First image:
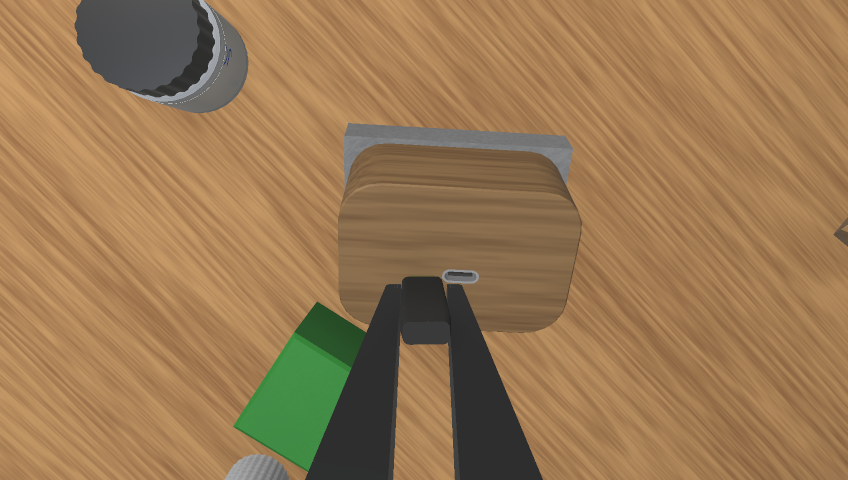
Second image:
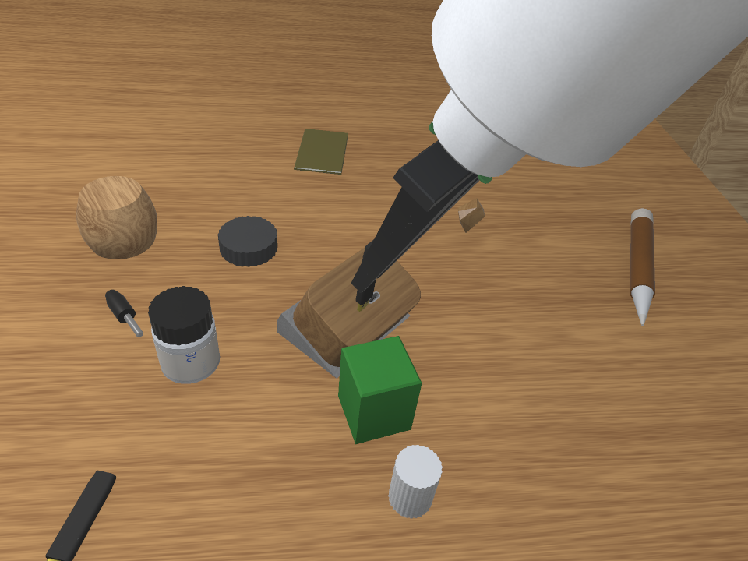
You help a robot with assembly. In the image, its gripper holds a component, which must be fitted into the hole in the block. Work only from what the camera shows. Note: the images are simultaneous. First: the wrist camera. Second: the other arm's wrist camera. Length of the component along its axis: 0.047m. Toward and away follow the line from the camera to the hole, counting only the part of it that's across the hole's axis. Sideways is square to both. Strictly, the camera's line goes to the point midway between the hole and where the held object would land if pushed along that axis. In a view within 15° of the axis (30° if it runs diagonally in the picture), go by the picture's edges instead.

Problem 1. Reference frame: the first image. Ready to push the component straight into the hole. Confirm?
No. Tilt the component's tail end 2° left and 20° farther from the camera, pivoting on its tip. Roll it 3° clockwise, as seen from its tail end. Shift the component 0.0106 m right. Then push it straight in.
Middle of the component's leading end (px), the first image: (421, 279)
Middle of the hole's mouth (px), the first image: (460, 276)
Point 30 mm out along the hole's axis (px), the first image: (467, 347)
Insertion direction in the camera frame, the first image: [0.00, -0.49, 0.87]
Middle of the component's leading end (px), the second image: (362, 307)
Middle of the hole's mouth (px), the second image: (373, 297)
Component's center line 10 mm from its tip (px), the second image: (364, 294)
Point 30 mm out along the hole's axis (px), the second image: (395, 272)
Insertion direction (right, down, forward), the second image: [-0.39, 0.46, 0.80]
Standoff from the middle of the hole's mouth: 0.0015 m
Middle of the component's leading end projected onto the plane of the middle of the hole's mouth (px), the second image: (361, 308)
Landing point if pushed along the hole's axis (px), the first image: (421, 276)
